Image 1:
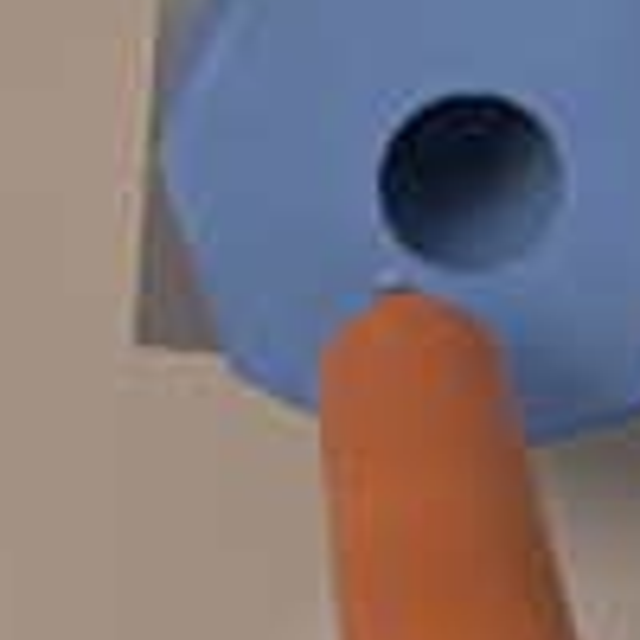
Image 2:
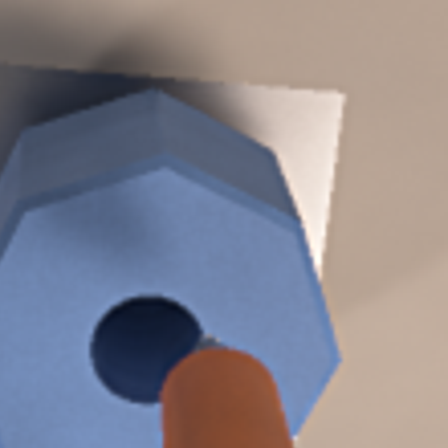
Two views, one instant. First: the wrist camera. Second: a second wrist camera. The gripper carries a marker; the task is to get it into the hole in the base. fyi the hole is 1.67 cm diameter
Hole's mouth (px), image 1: (470, 183)
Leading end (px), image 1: (390, 281)
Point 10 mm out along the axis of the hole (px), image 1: (478, 210)
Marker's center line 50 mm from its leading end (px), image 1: (430, 497)
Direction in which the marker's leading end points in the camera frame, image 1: [-0.03, -0.40, 0.92]
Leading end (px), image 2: (207, 339)
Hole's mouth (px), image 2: (148, 350)
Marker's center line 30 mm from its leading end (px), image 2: (221, 414)
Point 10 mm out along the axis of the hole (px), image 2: (151, 376)
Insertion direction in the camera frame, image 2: [-0.05, -0.44, 0.90]
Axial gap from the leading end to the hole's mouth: 11 mm
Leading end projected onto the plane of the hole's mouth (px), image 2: (202, 310)
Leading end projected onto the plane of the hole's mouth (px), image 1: (384, 248)
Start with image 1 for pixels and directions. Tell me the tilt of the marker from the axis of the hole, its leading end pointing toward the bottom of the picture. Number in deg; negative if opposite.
-3
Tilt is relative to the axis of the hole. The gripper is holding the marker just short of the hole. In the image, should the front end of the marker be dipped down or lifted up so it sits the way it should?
down
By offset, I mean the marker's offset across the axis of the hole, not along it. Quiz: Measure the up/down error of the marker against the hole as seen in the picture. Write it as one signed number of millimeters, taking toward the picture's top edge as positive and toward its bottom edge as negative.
-6 mm
